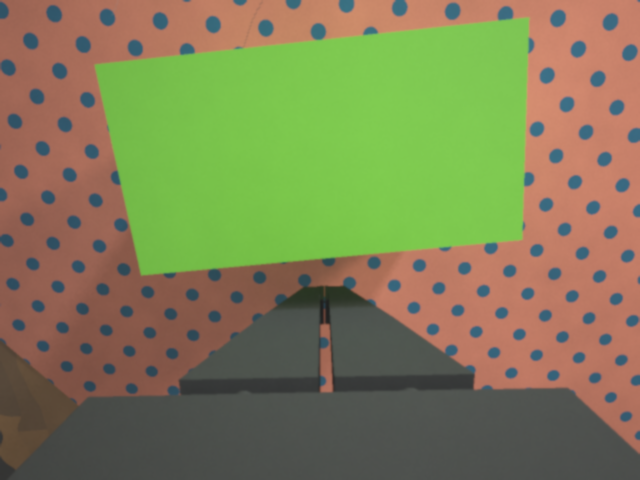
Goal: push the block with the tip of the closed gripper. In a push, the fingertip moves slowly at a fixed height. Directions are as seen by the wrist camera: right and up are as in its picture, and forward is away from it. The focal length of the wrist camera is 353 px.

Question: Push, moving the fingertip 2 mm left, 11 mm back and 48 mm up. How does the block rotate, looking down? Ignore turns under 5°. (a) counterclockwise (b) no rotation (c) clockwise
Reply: b
